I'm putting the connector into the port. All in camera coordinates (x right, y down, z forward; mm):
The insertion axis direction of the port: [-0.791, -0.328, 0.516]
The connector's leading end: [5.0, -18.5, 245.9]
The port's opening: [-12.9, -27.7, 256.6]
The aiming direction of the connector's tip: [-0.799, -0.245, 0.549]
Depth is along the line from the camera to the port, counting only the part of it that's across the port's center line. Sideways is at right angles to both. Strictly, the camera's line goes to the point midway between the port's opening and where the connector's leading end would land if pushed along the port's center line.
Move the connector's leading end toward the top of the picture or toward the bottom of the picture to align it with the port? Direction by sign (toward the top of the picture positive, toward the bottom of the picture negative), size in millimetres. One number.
1.9
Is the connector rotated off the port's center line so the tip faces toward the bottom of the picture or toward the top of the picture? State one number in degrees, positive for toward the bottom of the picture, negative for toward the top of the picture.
5
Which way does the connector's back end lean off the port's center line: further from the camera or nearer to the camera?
nearer
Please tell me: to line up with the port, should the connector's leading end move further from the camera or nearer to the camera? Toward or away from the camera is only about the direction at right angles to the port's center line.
nearer
